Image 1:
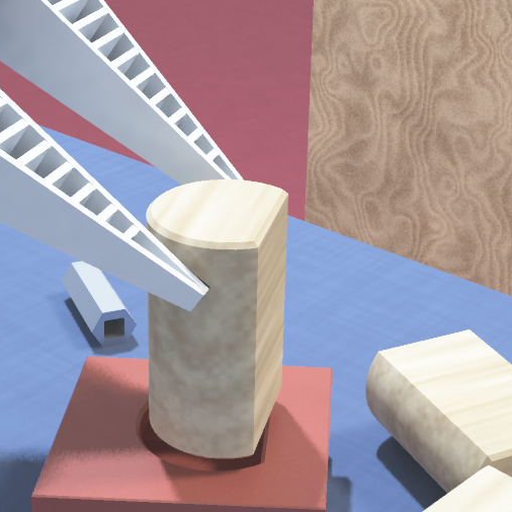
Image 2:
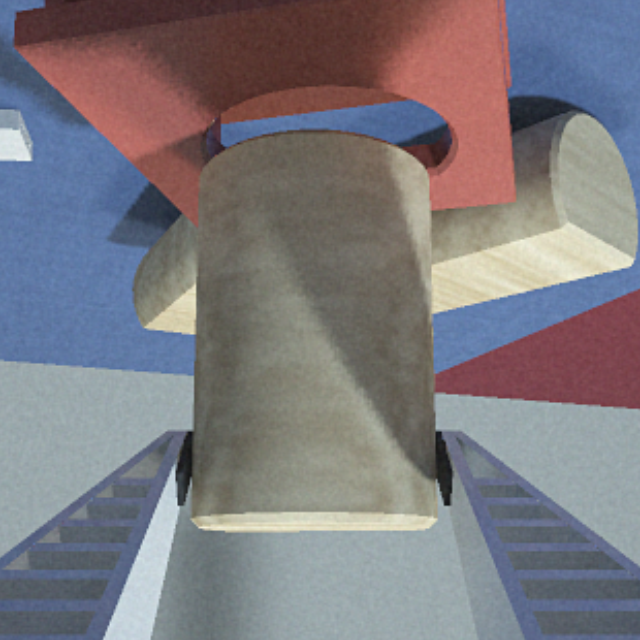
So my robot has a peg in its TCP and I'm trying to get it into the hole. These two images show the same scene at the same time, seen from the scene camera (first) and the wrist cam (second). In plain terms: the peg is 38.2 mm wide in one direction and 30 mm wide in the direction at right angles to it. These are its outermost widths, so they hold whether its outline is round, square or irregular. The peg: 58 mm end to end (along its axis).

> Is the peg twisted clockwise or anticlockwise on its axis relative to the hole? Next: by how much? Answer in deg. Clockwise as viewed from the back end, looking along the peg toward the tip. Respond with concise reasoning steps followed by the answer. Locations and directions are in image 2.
Across its tip, its midline runs from [209, 184] to [421, 176]
Matched to the hole, that would run from [213, 191] to [420, 168]
So it's rolled about 9° clockwise
Answer: clockwise, 9°

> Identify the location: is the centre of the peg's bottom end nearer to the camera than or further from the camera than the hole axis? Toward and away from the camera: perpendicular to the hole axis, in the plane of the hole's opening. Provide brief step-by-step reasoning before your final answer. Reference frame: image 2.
Image 2: tip at [314, 180], hole at [328, 153]
Image 1: tip at [225, 417], hole at [219, 421]
Let g be the gap along the axis, d the offset away from image 2's camera, and s the offset to the right in image 2
s ≈ -2.5 mm
In image 2 it looks 4.3 mm out along the axis: 0.9 g + 0.44 d = 4.3
In image 1 it looks 1.7 mm across the axis (right is positive): 0.94 d + 0.34 s = 1.7
Solving: g = 3.5 mm, d = 2.7 mm
Answer: further
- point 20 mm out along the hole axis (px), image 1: [219, 354]
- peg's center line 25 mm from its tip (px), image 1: [227, 330]
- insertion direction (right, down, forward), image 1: [-0.06, 0.91, 0.41]
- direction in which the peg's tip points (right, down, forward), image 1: [-0.06, 0.91, 0.41]
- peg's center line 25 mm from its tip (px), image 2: [314, 325]
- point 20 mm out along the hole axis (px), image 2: [329, 269]
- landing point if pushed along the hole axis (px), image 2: [314, 160]
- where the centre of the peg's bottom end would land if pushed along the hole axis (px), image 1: [225, 428]

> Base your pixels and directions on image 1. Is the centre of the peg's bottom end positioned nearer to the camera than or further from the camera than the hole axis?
nearer
